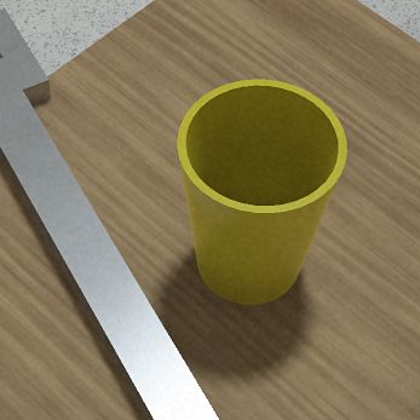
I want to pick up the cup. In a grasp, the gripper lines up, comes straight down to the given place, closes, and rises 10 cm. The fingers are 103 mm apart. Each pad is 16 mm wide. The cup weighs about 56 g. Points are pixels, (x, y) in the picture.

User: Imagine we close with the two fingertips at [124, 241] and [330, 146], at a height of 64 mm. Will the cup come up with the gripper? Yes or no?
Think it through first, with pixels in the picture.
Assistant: Way in: clear.
The fingers overlap it by 25 mm from their tips.
Width at the pads: 69 mm
Once gripped, the pads press on it head-on.
Weight: about 56 g
Center of mass: [254, 208], 3 mm horizontally from the middle of where it's gripped
The pads can hold that.
Answer: Yes
